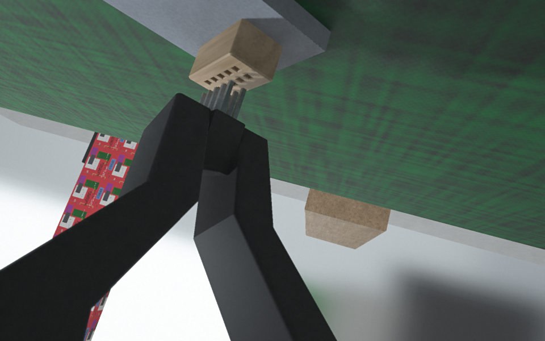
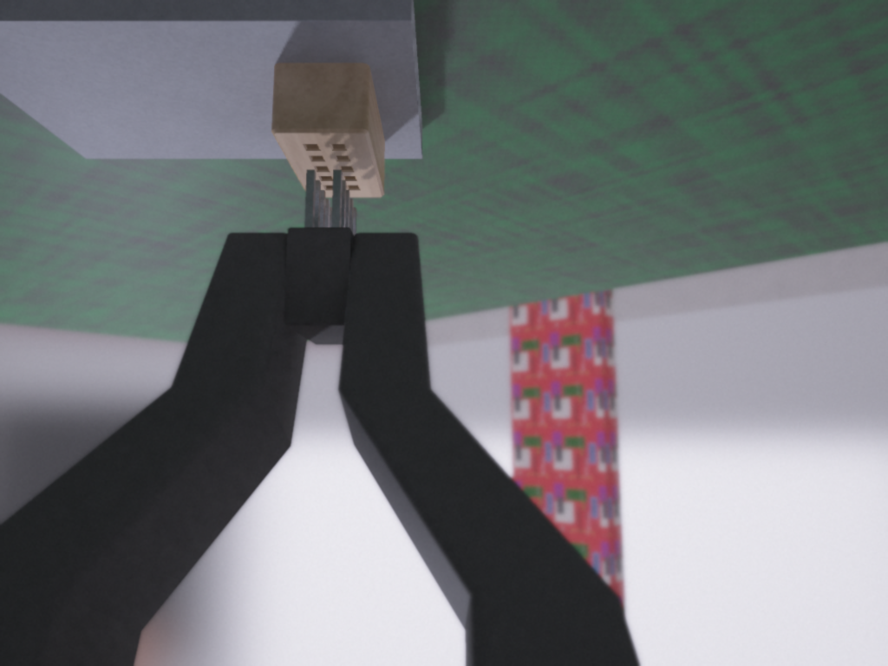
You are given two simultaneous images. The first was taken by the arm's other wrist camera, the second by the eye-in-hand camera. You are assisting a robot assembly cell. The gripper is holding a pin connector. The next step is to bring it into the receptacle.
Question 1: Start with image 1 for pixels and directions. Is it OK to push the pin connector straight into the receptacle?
Yes. It's lined up and straight, so push it straight in.
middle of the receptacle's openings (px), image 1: (227, 79)
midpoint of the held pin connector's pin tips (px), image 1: (223, 91)
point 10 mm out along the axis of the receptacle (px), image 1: (214, 115)
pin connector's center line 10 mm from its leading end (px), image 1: (210, 127)
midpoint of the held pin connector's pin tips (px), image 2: (333, 191)
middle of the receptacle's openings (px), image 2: (334, 169)
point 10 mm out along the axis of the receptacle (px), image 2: (332, 236)
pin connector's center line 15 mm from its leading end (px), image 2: (330, 293)
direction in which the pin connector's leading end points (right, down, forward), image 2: [0.00, -0.99, 0.16]
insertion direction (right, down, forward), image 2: [0.00, -0.99, 0.16]
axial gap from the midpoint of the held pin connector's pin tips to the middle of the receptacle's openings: 3.3 mm
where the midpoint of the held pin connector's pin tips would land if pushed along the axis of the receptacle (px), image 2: (334, 169)
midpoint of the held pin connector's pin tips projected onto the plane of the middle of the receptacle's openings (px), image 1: (227, 80)
